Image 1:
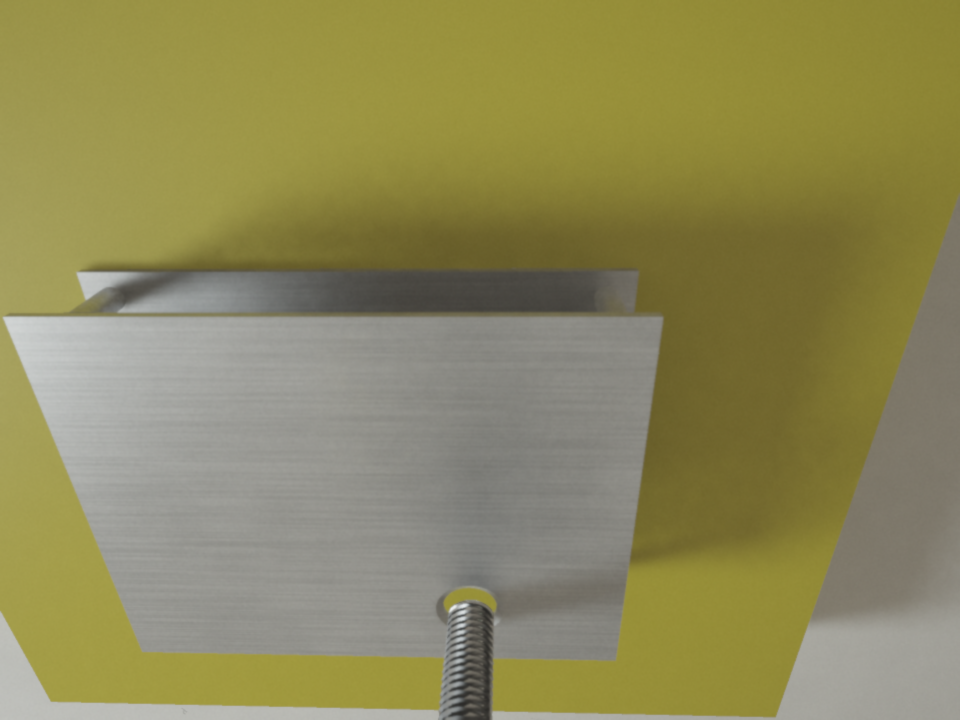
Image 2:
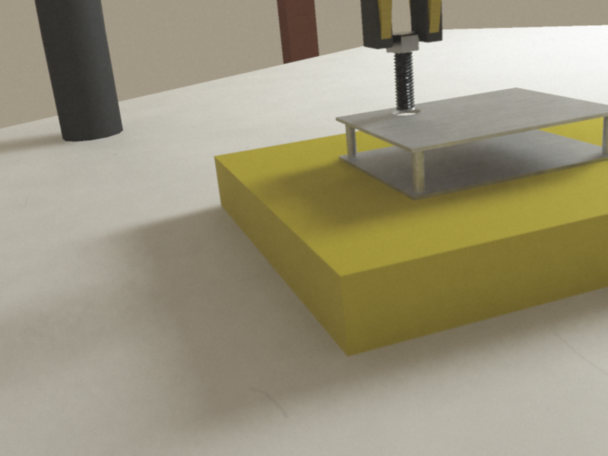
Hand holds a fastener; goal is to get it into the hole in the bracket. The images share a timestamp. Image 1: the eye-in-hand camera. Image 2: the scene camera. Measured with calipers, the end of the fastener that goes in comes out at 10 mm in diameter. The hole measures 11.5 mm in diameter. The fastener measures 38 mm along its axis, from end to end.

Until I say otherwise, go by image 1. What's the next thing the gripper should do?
It's lined up and straight, so slide it straight in.
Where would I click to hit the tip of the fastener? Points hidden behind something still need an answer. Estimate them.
(471, 614)
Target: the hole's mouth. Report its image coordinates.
(469, 609)
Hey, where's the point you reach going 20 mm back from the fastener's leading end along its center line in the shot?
(466, 705)
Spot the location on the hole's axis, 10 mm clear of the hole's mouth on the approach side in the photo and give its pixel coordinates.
(467, 651)
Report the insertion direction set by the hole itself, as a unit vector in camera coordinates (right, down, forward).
[0.03, -0.48, 0.88]
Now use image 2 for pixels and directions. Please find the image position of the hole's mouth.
(406, 112)
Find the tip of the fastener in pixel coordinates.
(405, 109)
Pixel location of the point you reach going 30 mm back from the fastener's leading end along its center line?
(402, 49)
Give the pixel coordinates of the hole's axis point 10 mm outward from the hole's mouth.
(405, 92)
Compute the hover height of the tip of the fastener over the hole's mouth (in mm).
1.3 mm
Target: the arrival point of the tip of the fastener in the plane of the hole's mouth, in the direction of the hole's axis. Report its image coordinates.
(405, 112)
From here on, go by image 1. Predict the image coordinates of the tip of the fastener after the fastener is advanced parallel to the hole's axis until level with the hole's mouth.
(471, 609)
